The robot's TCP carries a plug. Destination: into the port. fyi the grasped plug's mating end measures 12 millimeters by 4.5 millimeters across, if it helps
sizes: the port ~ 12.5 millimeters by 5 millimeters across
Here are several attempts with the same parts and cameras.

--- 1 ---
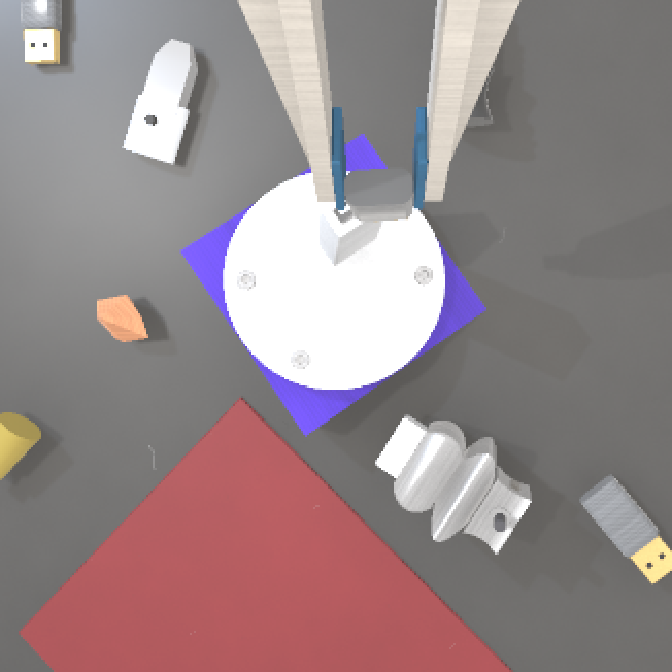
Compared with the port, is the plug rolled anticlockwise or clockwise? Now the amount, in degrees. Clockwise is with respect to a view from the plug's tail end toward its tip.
clockwise, 32.0°

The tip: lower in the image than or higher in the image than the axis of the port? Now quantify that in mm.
lower, 8.8 mm

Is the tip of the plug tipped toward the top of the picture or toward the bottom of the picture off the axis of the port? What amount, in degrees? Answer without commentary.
up, 5.1°

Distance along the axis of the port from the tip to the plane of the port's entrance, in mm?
Hard to tell when looking along the axis: probably 15 to 40 mm. A side view would settle it.

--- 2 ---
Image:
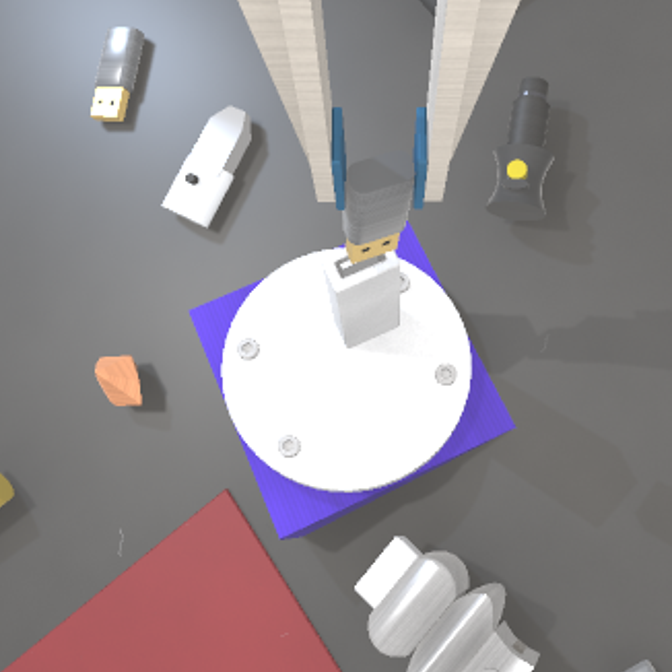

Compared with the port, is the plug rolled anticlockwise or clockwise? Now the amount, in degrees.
clockwise, 3.0°

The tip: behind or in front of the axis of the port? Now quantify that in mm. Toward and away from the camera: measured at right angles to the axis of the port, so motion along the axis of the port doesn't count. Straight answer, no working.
0.0 mm

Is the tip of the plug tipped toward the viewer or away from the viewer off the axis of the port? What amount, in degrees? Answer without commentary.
toward, 2.9°

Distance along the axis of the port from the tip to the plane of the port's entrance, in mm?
6.7 mm

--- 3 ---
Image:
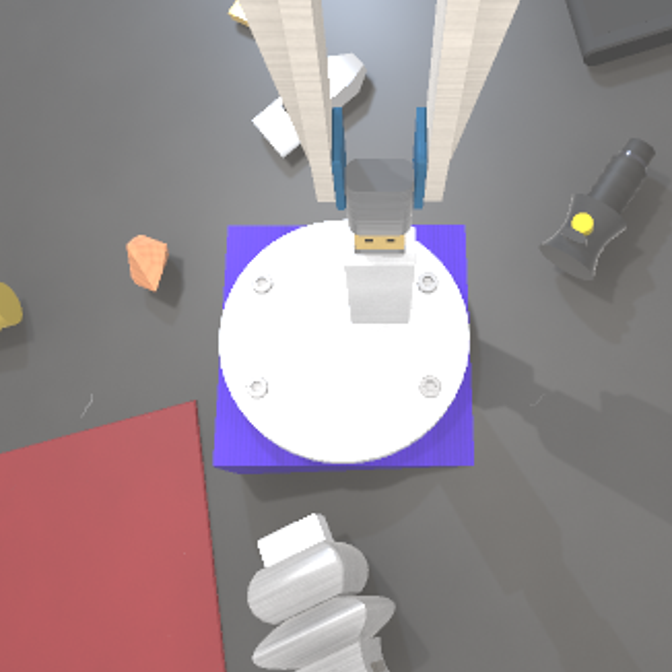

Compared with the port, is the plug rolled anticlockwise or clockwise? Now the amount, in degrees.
0.0°

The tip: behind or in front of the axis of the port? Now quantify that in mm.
0.0 mm

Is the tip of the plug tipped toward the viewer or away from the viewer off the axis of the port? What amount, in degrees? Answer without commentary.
0.0°

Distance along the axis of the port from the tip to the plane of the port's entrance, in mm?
2.7 mm

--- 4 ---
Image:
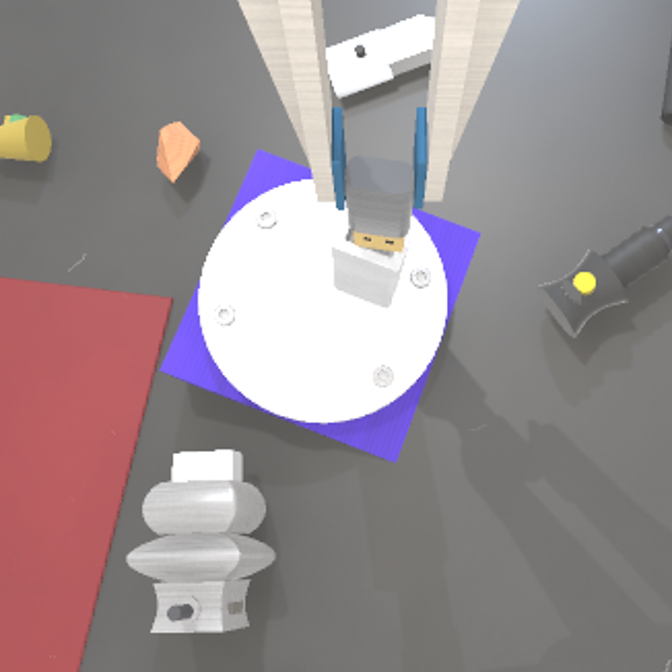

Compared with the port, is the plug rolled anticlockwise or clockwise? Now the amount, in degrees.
anticlockwise, 12.0°

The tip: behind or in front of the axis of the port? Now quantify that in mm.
in front, 0.4 mm

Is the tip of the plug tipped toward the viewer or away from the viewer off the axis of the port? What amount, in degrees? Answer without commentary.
toward, 6.8°

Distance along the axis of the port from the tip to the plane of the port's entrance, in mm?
1.2 mm

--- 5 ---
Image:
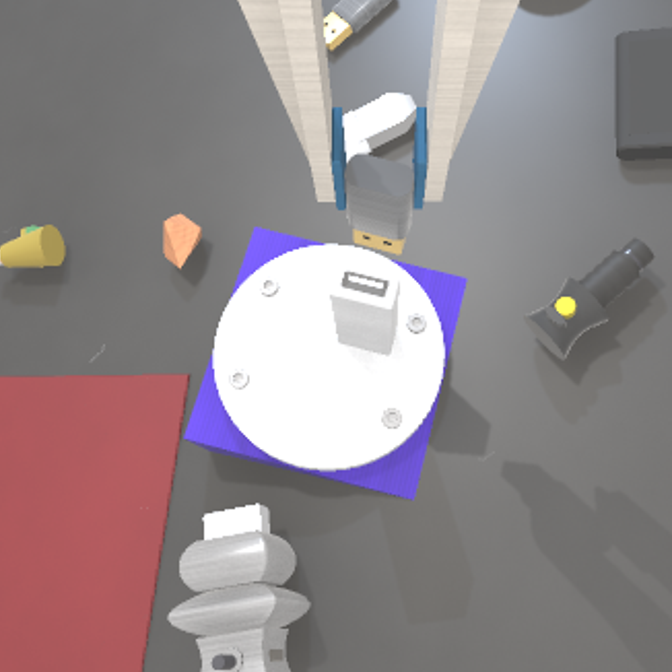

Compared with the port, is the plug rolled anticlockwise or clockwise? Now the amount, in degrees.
clockwise, 1.6°

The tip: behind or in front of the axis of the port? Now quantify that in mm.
behind, 2.3 mm

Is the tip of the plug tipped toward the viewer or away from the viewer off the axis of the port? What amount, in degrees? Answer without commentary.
0.0°

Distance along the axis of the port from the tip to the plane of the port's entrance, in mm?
24.8 mm

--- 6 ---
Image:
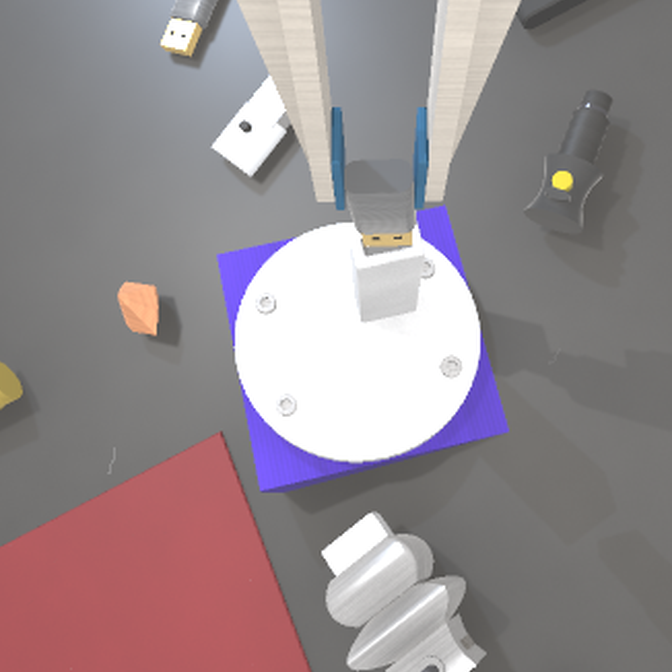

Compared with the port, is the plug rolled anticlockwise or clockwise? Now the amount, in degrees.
clockwise, 13.1°

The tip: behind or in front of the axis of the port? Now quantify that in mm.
in front, 1.4 mm

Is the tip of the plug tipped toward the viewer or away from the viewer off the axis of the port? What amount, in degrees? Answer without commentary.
away, 1.1°

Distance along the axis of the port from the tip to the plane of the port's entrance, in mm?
7.0 mm
